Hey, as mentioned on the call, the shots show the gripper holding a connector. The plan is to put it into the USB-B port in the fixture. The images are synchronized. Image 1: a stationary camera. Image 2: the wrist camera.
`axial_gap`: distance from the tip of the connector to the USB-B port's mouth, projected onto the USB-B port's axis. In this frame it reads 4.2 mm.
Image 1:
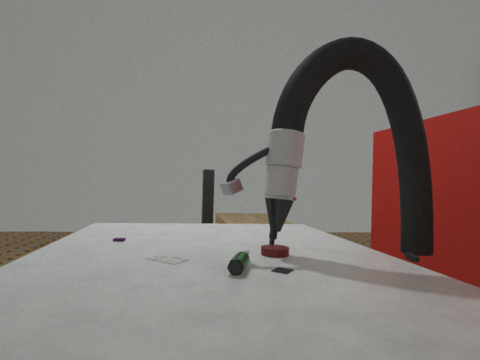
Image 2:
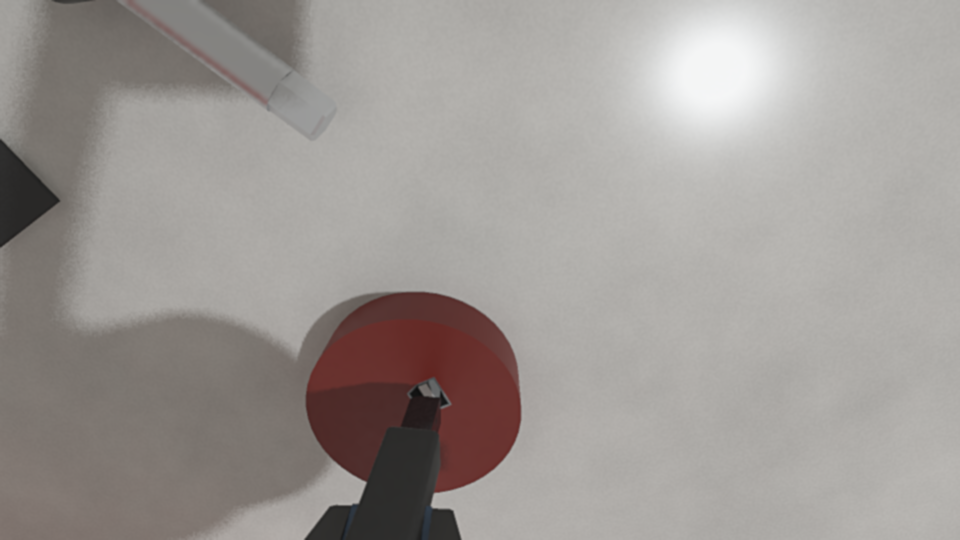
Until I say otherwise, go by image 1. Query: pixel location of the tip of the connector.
(271, 244)

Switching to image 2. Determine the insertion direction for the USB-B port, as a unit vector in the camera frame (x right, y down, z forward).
[0.02, -0.40, 0.91]

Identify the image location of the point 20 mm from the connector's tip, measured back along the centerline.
(405, 476)

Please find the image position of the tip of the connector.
(426, 407)

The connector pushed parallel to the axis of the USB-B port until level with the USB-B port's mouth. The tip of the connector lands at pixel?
(428, 396)

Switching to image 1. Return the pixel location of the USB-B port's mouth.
(271, 246)

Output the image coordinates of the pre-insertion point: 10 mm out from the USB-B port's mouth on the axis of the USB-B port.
(271, 241)

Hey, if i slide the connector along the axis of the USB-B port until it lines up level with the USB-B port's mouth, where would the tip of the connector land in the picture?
(271, 246)

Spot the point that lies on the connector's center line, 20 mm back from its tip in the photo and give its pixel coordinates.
(273, 234)

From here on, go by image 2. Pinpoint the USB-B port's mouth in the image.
(428, 396)

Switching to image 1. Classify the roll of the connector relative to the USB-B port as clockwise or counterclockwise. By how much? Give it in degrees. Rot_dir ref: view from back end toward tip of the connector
28° clockwise

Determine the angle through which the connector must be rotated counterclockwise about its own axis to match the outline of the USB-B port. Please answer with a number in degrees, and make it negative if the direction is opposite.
28

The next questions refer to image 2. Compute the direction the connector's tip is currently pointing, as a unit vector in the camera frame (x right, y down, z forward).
[0.12, -0.48, 0.87]

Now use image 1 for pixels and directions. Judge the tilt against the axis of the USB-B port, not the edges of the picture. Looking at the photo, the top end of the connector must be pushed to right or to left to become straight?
left

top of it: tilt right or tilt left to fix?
left

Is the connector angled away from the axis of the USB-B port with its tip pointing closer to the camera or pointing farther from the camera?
Farther

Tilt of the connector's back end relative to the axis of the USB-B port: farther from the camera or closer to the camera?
Closer

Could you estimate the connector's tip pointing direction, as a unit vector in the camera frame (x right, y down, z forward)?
[-0.15, 0.99, 0.04]
